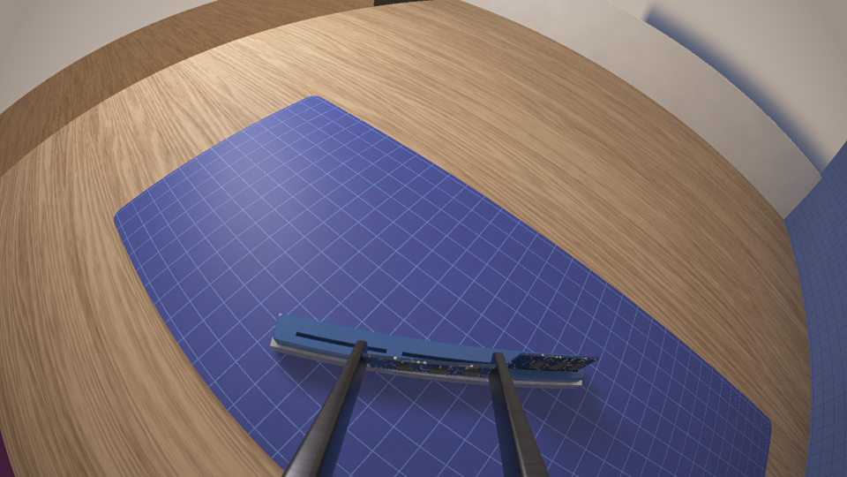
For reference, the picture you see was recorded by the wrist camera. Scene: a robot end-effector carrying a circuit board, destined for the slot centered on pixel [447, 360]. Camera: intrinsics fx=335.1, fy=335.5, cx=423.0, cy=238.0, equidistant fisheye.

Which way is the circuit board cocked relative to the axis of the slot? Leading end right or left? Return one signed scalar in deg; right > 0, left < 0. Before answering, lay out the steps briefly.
Leading end at [427, 372]
30 mm back along its center line: [429, 362]
If it were straight, that would be at [440, 353]
The difference has a component of 11.2 px left
At about 2.54 px/mm, that's 11.2 / 2.54 = 4.4 mm
Its top leans asin(4.4 / 30) = 8° that way, so its leading end points right
Answer: 8
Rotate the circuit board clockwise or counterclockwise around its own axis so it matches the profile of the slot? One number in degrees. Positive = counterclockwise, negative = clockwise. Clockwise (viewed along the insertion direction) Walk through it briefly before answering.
Across its leading end, its midline runs from [373, 366] to [481, 375]
Matched to the slot, that would run from [373, 365] to [480, 376]
So it's rolled about 1° counterclockwise
Answer: -1
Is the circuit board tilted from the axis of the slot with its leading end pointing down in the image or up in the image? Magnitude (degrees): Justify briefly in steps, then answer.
Leading end at [427, 372]
30 mm back along its center line: [429, 362]
If it were straight, that would be at [440, 353]
The difference has a component of 8.3 px down in the image
At about 2.43 px/mm, that's 8.3 / 2.43 = 3.4 mm
Its top leans asin(3.4 / 30) = 7° that way, so its leading end points up in the image
Answer: 7 deg up
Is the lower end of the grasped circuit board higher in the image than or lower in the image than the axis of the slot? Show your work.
Leading end at [427, 372], slot at [447, 360]
Gap along the axis ≈ 32.0 mm
Pushed straight in, it lands at [416, 385]
Its miss has a component of 26.4 px down in the image
Scale that way ≈ 1.67 px/mm
Offset = 26.4 / 1.67 = 15.8 mm
Answer: Lower
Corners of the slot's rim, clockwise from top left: [402, 351], [490, 362], [490, 366], [401, 355]
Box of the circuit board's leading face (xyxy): [372, 364, 481, 377]
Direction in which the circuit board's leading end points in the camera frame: [-0.02, 0.50, 0.86]
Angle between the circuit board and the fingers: 46 deg
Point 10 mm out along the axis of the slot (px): [451, 355]
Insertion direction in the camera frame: [-0.17, 0.59, 0.79]
